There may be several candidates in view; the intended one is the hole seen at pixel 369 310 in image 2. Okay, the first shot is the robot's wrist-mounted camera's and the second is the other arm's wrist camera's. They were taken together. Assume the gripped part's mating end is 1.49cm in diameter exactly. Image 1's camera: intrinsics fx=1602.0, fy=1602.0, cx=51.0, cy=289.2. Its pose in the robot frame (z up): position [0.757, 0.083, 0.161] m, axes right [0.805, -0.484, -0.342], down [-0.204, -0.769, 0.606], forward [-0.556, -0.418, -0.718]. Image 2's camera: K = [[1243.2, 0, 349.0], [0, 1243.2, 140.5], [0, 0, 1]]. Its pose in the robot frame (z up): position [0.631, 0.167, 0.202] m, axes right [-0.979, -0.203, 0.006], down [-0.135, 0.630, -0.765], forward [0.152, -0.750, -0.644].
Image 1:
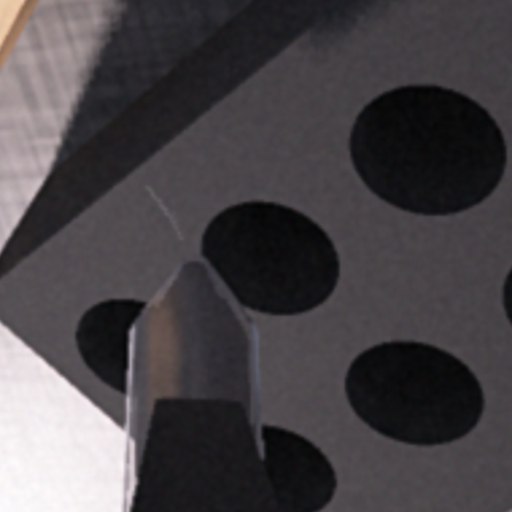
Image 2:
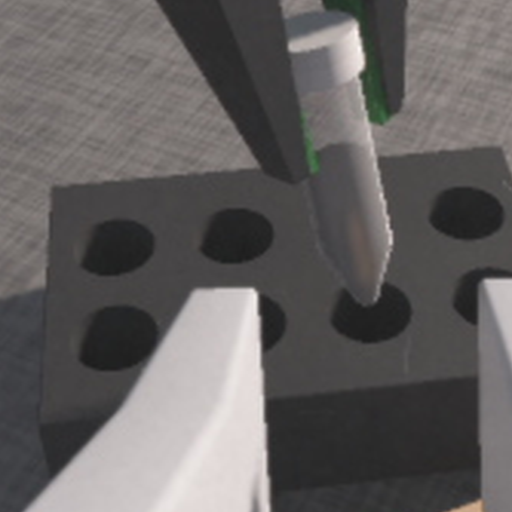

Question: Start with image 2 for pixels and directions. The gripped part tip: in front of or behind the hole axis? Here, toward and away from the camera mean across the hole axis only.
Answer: in front
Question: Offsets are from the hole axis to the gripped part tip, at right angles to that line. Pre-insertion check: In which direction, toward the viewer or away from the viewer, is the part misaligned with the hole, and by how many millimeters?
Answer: Toward the viewer, 10.4 mm
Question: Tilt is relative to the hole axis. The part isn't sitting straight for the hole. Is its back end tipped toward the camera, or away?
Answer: Away
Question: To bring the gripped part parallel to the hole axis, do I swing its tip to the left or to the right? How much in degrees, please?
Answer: 11 degrees left
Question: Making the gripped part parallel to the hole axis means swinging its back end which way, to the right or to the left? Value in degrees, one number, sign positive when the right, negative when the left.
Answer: 11
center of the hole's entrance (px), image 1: (269, 259)
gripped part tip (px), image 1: (194, 266)
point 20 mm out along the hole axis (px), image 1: (229, 356)
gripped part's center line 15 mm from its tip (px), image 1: (194, 350)
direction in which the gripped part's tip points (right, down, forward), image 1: [0.07, -0.66, 0.75]
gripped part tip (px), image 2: (367, 300)
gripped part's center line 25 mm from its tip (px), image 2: (345, 198)
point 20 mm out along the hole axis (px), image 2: (371, 245)
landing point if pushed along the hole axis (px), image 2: (366, 347)
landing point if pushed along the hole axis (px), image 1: (225, 199)
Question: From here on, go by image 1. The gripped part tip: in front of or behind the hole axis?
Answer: in front
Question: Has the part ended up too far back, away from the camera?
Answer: No
